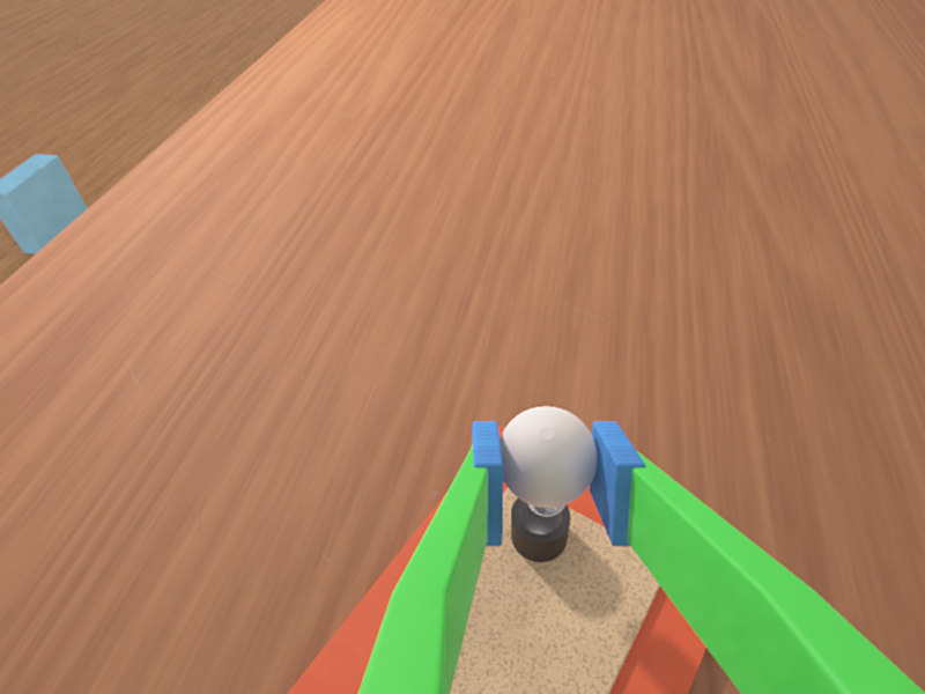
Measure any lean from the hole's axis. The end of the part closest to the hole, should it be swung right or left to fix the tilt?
It should be swung left.
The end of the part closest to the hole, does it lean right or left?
It leans right.
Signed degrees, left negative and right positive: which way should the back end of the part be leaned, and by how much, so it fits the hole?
+1.7°
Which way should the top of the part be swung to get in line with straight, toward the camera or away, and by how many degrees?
Away from the camera, 8.5°
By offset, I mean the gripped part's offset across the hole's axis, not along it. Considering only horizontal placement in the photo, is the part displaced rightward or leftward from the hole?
It's displaced rightward.
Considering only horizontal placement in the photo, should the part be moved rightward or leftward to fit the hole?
It should be moved leftward.
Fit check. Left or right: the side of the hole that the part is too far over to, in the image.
Right
